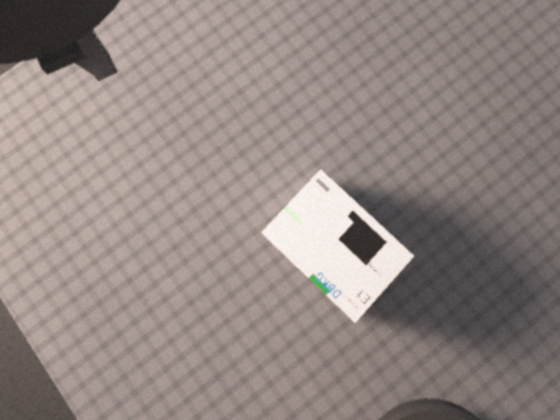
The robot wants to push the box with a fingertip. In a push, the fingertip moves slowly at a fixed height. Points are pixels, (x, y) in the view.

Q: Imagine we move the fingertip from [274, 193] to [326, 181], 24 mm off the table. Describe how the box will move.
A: It slides, and turns clockwise by about 25° (seen from above).
